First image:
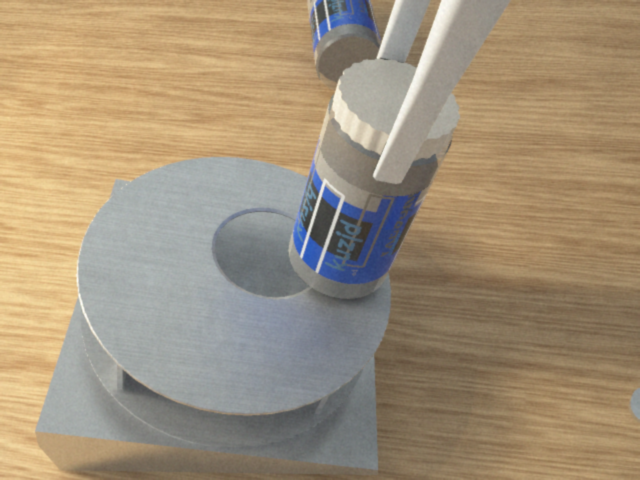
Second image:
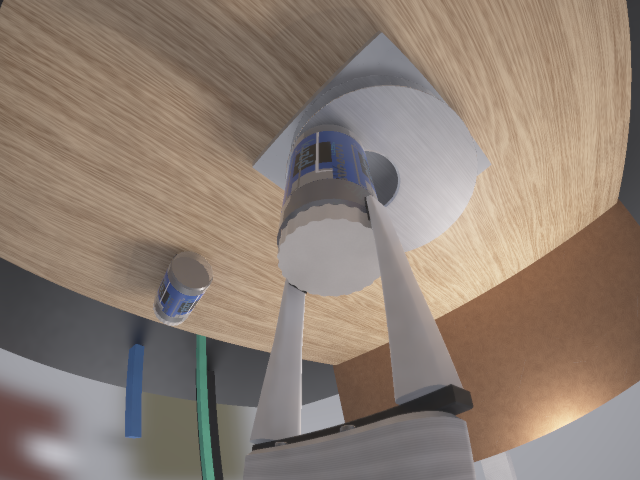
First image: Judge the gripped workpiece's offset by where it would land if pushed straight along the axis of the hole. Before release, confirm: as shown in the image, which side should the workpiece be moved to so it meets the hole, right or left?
Left
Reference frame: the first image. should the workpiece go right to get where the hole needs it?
no
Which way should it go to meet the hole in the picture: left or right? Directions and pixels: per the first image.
Left
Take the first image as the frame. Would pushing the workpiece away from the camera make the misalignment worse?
Yes
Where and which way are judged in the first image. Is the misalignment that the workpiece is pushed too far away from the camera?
Yes
